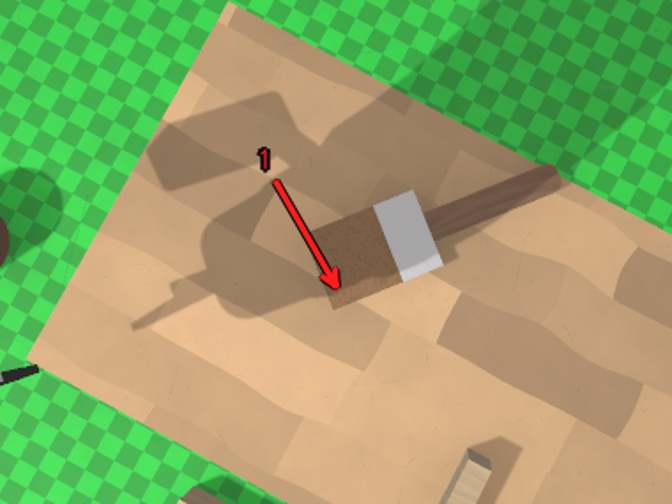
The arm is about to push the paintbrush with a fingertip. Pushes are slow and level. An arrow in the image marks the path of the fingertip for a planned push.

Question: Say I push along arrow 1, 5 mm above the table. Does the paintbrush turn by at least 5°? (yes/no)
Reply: yes
